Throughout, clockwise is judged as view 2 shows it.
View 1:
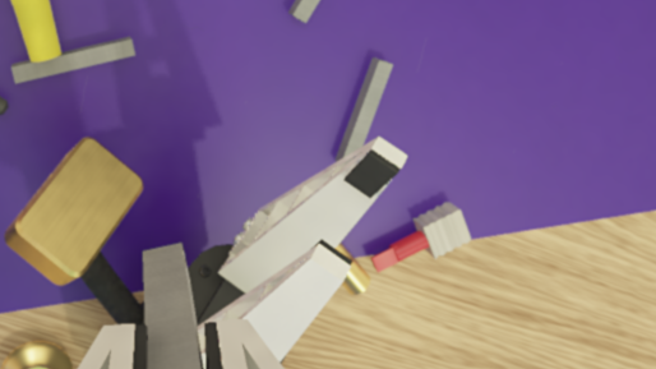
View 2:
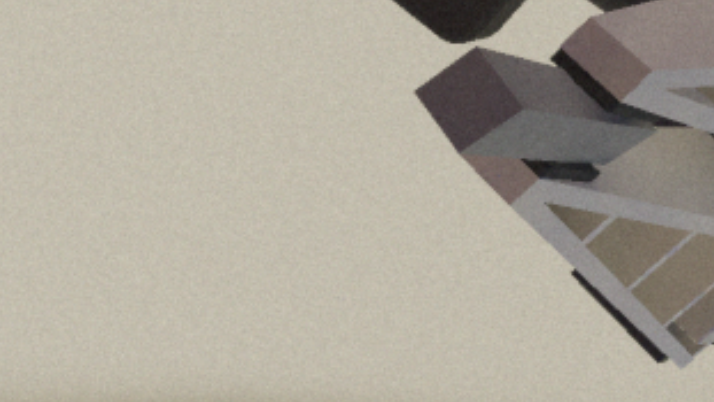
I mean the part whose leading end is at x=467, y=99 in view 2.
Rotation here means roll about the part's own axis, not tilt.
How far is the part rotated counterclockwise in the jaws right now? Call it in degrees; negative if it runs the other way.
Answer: -9
